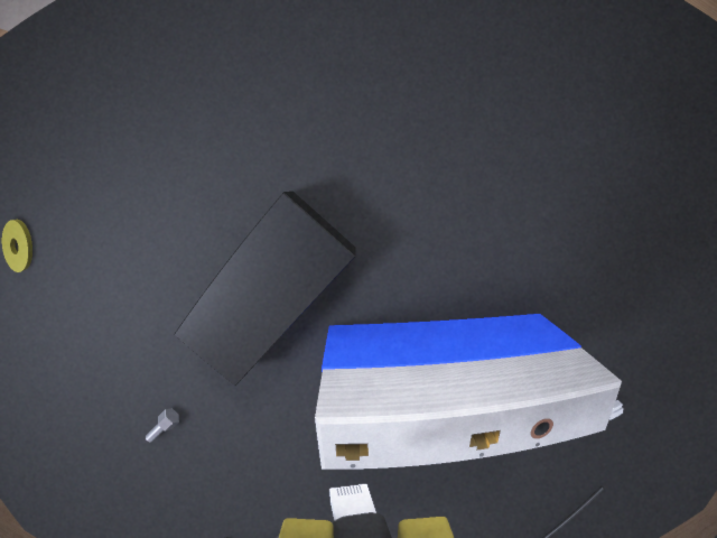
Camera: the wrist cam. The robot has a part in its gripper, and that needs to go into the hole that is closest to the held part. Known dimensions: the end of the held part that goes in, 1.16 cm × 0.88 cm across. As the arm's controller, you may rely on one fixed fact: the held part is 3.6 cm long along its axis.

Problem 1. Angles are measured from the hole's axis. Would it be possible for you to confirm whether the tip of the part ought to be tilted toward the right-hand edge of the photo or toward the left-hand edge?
It ought to be tilted toward the right-hand edge.
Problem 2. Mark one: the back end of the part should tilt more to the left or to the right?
left
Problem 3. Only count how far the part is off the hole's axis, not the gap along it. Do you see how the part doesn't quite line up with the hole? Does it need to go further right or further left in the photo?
It needs to go further right.
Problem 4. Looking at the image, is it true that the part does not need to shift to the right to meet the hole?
No
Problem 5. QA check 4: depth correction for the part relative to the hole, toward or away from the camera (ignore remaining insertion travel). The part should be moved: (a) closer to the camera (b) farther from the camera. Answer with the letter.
b
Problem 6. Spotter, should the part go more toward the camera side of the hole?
No
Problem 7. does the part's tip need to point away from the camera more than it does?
no
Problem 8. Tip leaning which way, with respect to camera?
Away from the camera.
